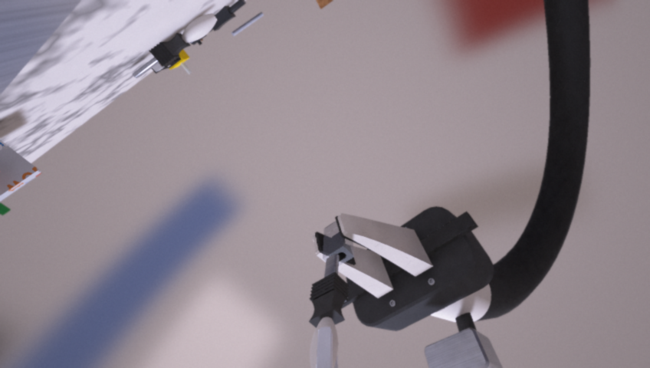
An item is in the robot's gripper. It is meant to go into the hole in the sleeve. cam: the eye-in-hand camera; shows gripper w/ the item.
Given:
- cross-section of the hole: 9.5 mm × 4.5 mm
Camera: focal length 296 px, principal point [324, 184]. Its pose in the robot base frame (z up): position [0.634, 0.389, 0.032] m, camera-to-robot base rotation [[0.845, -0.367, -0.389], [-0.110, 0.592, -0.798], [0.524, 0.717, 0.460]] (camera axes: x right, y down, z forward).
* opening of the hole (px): [338, 257]
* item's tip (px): [332, 257]
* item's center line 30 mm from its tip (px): [328, 303]
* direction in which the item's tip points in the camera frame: [0.09, -0.48, 0.87]
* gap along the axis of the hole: 4 mm
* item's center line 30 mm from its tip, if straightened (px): [332, 303]
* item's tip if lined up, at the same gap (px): [338, 263]
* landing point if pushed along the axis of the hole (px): [332, 252]

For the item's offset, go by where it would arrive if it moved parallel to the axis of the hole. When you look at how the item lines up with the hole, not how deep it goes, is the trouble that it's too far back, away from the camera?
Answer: No

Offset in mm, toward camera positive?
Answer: 4 mm

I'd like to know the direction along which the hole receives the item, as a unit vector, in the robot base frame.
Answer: [-0.14, -0.99, 0.07]

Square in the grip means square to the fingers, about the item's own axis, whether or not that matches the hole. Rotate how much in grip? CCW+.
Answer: -31°

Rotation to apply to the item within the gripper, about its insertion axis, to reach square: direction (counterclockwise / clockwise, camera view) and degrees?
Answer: clockwise, 31°

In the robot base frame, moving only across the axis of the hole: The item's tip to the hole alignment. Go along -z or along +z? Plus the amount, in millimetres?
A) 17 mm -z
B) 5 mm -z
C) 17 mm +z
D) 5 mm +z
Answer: D

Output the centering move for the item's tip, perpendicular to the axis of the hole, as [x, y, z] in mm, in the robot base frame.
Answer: [0.9, 0.2, 4.8]
